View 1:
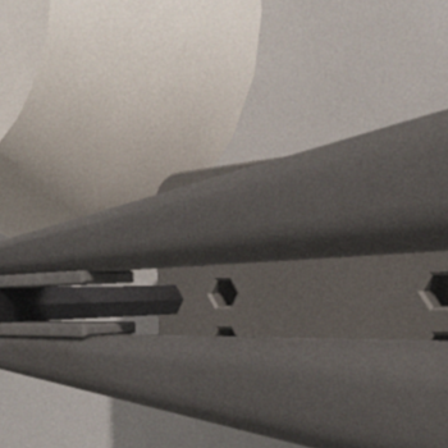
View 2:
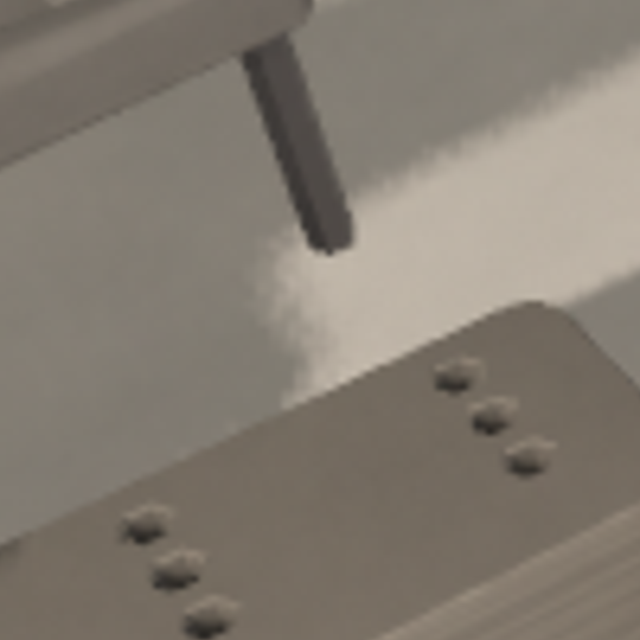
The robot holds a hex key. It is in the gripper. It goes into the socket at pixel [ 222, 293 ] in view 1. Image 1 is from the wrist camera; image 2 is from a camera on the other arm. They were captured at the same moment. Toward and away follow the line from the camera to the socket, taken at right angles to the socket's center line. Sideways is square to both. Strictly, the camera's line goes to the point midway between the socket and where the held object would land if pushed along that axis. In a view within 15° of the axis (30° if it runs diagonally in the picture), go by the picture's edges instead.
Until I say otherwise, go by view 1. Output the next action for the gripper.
Move the hex key 0.6 mm toward the top of the picture and 10.4 mm further from the camera. Then guide it straight in.
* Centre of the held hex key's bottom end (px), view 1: (170, 299)
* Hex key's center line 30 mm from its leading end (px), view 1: (41, 304)
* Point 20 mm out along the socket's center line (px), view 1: (162, 296)
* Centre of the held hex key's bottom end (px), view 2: (333, 241)
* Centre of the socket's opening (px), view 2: (492, 415)
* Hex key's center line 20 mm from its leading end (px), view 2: (279, 87)
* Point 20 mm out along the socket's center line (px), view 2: (448, 286)
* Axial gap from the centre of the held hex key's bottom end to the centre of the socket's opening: 31.8 mm
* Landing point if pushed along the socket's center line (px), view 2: (414, 452)
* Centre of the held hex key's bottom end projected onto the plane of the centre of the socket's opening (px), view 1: (270, 294)
